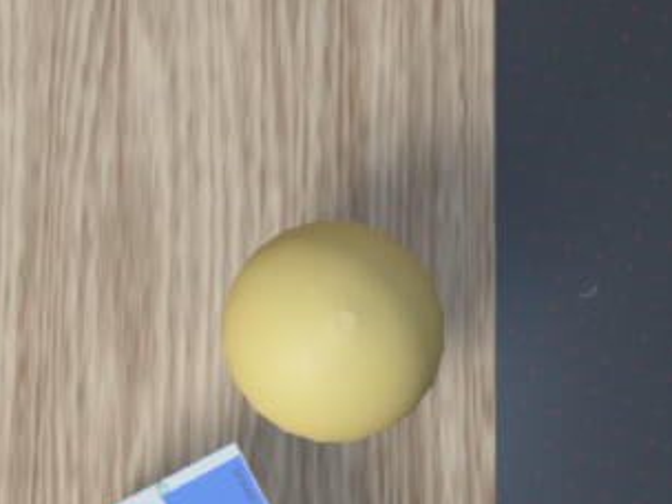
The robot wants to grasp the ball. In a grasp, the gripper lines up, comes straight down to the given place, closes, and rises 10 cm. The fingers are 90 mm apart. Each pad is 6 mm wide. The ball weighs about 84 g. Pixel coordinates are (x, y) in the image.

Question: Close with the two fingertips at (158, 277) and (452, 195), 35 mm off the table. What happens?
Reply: It slips out as the fingers close.
